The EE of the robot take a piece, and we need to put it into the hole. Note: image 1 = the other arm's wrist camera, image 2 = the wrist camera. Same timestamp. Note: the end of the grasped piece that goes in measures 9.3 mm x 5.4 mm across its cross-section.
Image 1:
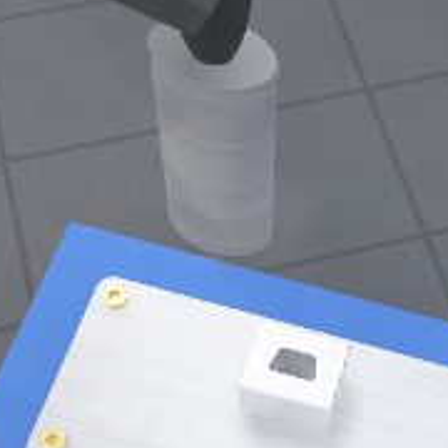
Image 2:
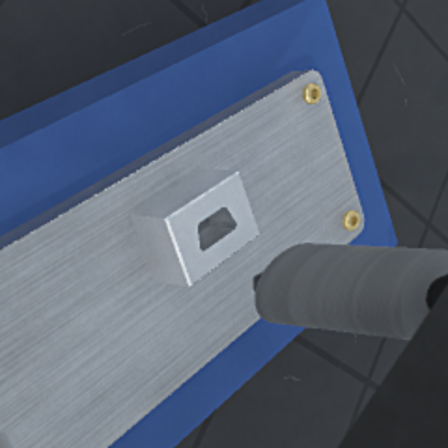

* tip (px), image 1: [222, 257]
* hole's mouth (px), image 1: [294, 363]
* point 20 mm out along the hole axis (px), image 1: [297, 310]
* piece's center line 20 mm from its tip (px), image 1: [218, 174]
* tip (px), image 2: [260, 279]
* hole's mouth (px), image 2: [215, 227]
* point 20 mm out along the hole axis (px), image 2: [280, 235]
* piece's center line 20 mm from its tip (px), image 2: [338, 285]
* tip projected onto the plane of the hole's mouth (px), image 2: [160, 263]
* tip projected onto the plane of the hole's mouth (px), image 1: [229, 343]

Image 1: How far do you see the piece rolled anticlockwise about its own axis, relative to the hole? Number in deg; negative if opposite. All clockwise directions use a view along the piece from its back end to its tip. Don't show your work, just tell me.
-7

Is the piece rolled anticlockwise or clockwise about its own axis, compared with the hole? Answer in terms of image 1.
clockwise

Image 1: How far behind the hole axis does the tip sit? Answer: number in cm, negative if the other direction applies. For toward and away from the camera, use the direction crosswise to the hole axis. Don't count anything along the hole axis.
0.5

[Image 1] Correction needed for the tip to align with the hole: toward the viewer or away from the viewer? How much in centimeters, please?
0.5 cm toward

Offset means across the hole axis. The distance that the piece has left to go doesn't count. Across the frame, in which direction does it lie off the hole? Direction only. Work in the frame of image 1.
left

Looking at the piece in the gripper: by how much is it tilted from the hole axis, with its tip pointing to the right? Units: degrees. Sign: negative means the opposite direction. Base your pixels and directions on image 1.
-1

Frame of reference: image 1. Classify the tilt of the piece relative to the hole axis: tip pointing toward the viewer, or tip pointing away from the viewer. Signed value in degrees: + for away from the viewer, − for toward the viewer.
-3

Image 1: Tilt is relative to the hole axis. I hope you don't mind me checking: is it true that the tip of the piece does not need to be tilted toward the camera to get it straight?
Yes
